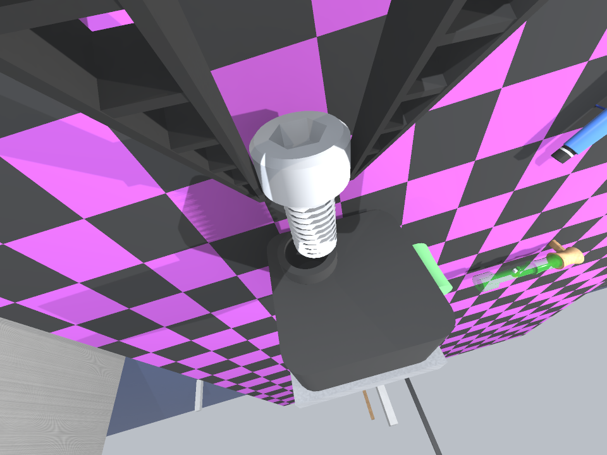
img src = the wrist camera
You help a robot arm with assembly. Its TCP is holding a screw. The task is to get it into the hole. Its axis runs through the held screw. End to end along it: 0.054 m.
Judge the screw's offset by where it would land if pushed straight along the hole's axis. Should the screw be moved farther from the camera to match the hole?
No
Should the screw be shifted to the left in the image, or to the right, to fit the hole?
It should be shifted to the left.
